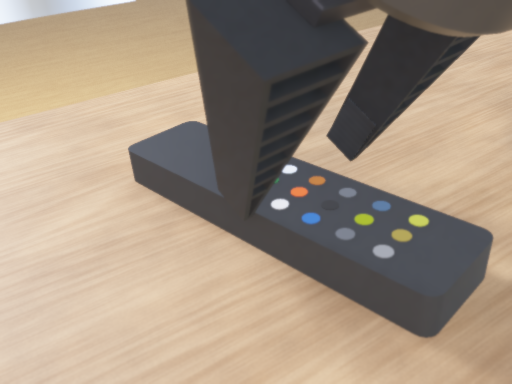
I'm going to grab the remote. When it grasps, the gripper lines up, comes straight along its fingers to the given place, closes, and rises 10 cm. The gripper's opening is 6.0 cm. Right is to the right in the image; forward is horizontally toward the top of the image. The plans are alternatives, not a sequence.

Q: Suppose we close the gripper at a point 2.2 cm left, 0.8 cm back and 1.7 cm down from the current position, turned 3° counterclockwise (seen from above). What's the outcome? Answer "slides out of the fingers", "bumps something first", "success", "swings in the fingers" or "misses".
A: bumps something first

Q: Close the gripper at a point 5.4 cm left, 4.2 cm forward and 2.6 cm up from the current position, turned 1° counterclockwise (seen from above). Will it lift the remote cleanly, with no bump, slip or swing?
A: No.

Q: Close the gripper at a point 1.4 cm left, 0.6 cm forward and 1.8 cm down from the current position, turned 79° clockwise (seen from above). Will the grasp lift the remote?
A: No.

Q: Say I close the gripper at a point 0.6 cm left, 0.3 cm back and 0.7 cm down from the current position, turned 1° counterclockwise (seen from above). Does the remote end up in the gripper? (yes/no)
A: yes
